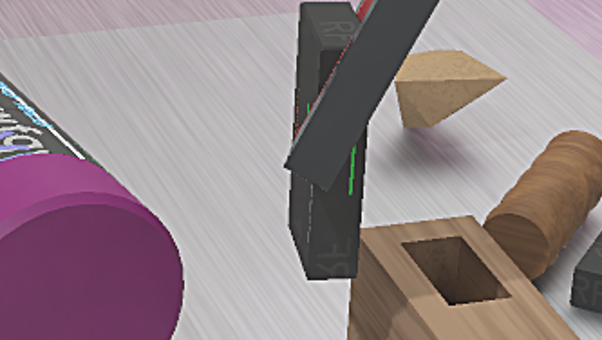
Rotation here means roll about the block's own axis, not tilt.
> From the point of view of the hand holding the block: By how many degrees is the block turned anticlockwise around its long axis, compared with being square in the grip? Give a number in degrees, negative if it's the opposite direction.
20
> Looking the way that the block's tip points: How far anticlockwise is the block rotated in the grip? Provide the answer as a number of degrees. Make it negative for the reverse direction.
20
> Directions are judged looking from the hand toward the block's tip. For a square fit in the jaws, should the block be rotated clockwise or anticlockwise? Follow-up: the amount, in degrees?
Clockwise, 20°
